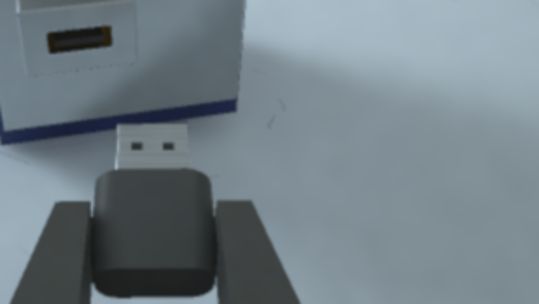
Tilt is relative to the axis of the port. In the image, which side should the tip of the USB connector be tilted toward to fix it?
Left
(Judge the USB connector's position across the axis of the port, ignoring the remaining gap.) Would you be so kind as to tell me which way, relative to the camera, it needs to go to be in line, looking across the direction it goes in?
Toward the camera
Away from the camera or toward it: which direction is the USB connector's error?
Away from the camera.
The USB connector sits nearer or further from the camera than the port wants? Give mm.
Further, 8.2 mm.
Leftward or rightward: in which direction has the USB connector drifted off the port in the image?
Rightward
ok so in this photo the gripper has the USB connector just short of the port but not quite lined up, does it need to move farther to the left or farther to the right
farther to the left
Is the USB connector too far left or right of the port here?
right
